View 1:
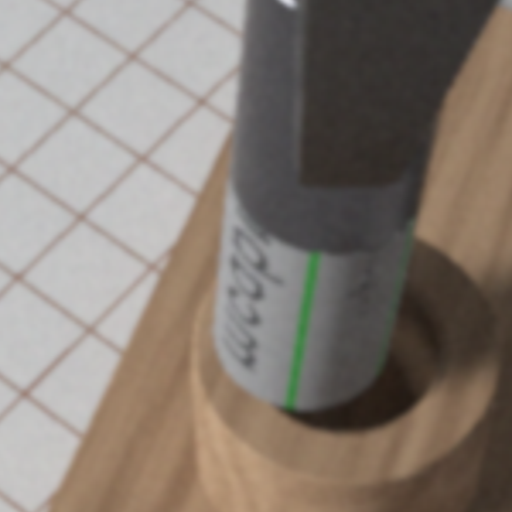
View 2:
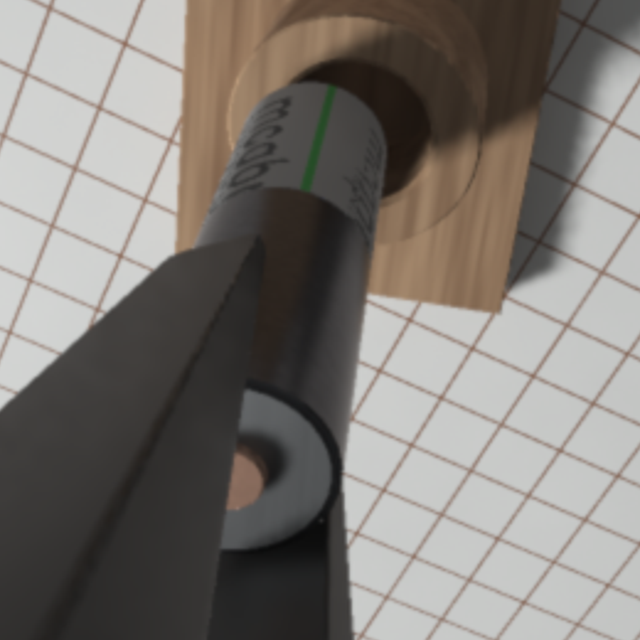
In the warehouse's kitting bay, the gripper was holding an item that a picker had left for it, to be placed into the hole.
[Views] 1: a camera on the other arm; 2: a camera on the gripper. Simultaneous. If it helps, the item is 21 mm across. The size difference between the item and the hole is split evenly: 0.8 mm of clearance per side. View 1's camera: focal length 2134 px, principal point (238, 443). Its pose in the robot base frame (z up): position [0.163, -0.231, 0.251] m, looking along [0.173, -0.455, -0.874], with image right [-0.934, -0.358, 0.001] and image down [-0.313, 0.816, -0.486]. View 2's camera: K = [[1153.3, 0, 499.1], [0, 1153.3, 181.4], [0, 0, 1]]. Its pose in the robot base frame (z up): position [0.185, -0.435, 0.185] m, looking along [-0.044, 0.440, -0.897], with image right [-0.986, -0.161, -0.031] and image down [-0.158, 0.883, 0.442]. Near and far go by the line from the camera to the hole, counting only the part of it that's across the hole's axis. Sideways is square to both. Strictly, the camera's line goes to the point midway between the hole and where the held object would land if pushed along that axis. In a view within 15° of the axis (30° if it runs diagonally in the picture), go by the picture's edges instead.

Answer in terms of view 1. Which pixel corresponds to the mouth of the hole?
(347, 346)
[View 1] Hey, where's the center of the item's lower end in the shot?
(300, 334)
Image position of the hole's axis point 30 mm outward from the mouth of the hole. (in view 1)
(359, 201)
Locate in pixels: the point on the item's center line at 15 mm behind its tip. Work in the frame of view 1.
(312, 266)
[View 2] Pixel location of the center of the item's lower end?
(314, 148)
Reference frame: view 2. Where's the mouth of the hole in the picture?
(354, 136)
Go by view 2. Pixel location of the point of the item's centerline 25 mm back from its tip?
(291, 232)
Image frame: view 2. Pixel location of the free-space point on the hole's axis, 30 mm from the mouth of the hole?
(319, 235)
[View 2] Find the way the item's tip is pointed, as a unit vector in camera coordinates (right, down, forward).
[-0.03, -0.45, 0.89]
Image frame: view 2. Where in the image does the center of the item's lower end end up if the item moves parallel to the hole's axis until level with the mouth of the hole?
(317, 141)
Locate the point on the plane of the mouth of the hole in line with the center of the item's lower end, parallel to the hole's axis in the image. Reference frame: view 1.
(300, 345)
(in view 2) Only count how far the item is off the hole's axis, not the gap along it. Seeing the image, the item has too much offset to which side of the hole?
The left
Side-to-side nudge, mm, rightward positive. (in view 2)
5 mm
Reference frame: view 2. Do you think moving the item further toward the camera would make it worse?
No
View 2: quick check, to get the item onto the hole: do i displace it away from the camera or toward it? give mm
toward the camera, 3 mm
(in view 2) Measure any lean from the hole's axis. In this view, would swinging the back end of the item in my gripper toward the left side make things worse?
No
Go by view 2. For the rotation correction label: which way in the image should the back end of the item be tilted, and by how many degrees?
Left, 3°
